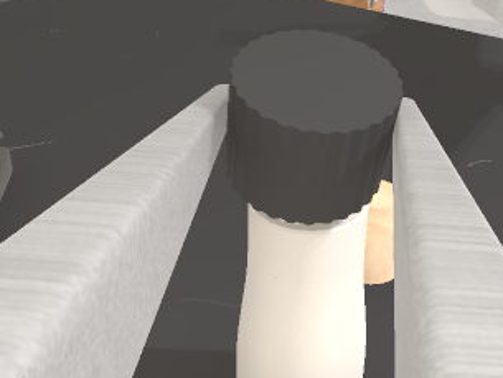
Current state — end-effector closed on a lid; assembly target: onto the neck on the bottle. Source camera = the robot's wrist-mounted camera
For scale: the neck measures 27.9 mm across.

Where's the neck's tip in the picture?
[309, 196]
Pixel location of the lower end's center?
[304, 164]
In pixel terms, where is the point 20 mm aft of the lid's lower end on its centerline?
[315, 94]
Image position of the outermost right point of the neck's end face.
[366, 198]
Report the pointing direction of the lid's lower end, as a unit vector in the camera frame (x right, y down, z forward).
[-0.17, 0.79, 0.60]
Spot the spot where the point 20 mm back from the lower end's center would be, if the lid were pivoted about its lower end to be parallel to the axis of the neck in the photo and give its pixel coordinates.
[308, 82]
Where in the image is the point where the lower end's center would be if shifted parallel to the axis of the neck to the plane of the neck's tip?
[303, 200]
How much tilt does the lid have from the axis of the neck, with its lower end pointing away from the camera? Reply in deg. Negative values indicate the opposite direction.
14
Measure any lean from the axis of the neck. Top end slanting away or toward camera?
toward
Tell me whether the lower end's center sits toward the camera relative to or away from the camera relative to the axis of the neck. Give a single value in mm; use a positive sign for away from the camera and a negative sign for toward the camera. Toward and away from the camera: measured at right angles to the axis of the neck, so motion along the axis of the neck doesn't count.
-1.9
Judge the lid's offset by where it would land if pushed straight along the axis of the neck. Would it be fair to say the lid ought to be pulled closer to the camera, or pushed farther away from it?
pushed
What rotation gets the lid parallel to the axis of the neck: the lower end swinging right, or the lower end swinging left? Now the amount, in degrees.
Right, 4°
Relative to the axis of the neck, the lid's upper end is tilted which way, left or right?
Right
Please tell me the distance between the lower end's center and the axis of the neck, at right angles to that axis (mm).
2.3 mm
